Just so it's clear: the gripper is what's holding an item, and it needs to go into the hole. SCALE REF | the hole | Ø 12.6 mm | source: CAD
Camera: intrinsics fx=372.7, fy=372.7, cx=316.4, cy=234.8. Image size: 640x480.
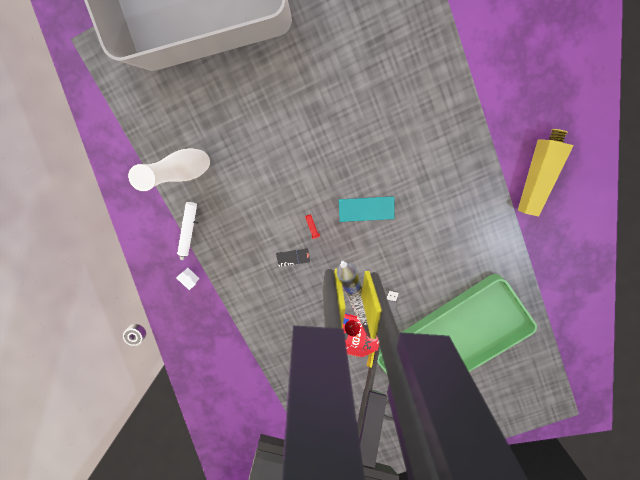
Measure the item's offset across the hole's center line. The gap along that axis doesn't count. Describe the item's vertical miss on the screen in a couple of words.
Too far down
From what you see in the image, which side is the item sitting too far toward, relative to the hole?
The right
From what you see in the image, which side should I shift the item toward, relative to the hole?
The left
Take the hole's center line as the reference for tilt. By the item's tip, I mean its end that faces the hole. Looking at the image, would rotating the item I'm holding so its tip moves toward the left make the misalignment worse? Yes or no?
No
